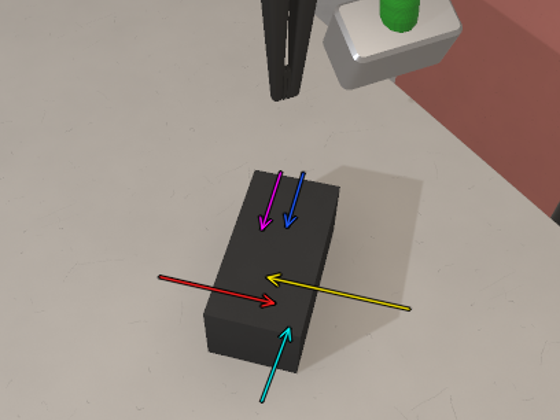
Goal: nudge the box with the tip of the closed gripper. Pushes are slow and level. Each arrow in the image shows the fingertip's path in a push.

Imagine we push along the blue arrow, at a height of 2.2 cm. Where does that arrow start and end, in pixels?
From [303, 173] to [287, 226]

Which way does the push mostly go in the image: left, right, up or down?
down

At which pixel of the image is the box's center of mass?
[275, 268]

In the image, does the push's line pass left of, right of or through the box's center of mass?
Through it

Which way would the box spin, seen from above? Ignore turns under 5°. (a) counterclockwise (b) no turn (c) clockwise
b
